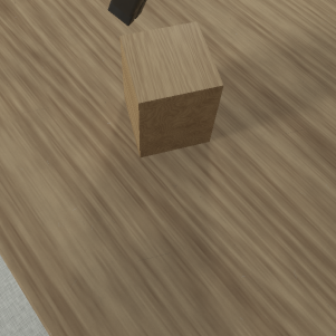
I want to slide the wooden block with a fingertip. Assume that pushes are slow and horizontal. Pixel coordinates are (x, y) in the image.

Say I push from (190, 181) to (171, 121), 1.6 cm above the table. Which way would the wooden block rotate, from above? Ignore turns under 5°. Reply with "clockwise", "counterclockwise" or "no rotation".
no rotation
